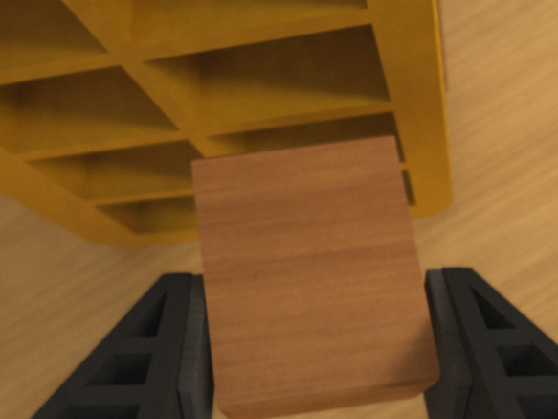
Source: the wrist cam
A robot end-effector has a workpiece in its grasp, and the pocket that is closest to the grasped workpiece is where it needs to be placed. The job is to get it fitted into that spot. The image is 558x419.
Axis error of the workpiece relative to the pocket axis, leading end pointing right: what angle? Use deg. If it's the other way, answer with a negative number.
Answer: -7
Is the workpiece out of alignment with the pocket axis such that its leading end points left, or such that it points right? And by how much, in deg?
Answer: Left, 7°
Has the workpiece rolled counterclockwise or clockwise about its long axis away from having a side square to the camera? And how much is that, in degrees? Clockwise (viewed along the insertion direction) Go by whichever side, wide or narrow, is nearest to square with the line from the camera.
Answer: Clockwise, 4°
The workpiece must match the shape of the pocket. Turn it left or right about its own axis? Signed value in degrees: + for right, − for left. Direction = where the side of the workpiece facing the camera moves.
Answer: -14
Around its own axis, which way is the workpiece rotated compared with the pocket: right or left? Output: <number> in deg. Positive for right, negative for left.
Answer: 14
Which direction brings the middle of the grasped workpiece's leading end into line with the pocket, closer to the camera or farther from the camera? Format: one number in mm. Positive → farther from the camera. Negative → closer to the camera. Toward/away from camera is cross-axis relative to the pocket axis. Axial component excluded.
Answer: -8.1
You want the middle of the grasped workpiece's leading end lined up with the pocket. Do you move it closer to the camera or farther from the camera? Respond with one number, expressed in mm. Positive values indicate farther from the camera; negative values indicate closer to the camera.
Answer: -8.1
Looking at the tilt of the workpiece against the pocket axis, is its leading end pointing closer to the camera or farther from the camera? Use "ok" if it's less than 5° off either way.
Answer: ok
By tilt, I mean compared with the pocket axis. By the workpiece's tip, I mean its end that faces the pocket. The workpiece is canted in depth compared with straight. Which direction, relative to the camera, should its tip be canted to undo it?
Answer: Toward the camera
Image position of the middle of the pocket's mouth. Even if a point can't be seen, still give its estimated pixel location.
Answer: [273, 82]
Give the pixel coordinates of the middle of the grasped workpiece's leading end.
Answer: [292, 172]
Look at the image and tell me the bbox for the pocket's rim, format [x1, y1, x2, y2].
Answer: [141, 23, 391, 128]
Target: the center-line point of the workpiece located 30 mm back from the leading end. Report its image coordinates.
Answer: [320, 357]
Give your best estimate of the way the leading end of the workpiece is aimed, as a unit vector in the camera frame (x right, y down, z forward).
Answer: [-0.14, -0.95, 0.28]
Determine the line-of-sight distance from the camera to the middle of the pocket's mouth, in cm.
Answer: 11.2 cm
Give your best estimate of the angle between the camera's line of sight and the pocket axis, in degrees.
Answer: 60°
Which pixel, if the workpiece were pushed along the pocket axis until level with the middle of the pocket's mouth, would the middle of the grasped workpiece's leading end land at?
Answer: [291, 108]
